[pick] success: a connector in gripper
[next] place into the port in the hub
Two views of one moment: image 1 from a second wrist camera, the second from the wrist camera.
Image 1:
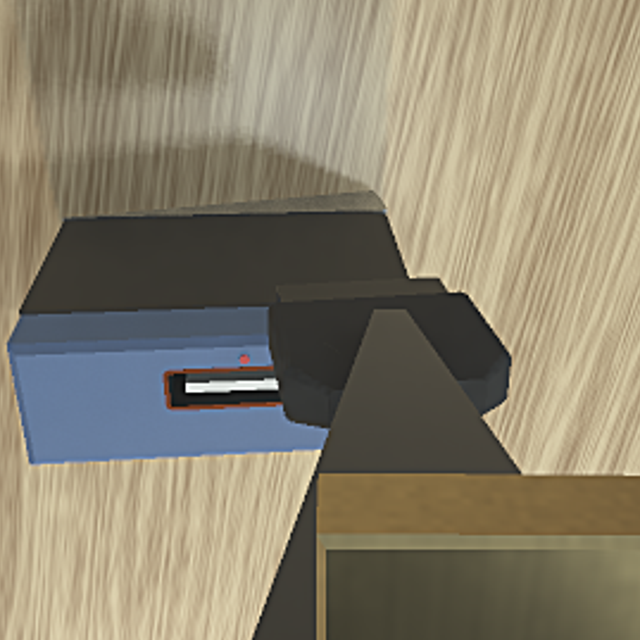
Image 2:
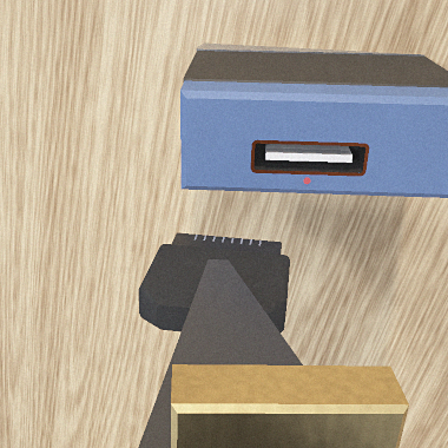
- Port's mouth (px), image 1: (246, 387)
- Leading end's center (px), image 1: (358, 298)
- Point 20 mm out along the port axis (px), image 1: (245, 439)
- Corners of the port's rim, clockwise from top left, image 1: (167, 374), (321, 367), (322, 399), (170, 406)
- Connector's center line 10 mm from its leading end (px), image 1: (368, 320)
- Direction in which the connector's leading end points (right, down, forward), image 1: [-0.21, -0.46, 0.86]
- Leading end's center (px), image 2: (228, 248)
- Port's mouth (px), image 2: (309, 158)
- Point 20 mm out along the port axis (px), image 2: (315, 181)
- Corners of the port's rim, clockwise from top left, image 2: (255, 143), (366, 146), (362, 173), (253, 169)
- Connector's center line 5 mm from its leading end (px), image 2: (226, 255)
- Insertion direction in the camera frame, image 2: [0.05, -0.50, 0.87]
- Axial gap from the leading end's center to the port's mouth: 11 mm
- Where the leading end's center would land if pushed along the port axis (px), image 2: (229, 233)
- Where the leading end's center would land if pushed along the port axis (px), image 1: (353, 275)
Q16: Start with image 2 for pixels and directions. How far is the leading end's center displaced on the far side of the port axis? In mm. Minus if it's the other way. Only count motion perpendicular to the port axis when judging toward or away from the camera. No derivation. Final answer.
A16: 21
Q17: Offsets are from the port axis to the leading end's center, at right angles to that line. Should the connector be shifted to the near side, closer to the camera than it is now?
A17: Yes
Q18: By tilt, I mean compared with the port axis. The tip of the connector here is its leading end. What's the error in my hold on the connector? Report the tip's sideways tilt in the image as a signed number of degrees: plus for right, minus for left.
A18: 5°
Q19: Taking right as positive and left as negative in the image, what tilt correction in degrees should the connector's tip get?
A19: -5°
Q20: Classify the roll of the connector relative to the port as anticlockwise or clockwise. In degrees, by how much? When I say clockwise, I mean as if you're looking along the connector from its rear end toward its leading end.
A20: Clockwise, 1 degree
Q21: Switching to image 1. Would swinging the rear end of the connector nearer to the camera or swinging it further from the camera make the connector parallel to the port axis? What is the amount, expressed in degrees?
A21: 0 degrees
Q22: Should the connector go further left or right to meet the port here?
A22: left
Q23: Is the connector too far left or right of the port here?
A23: right
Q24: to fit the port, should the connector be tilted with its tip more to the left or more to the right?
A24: right
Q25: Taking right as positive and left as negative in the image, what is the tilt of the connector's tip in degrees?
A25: -5°
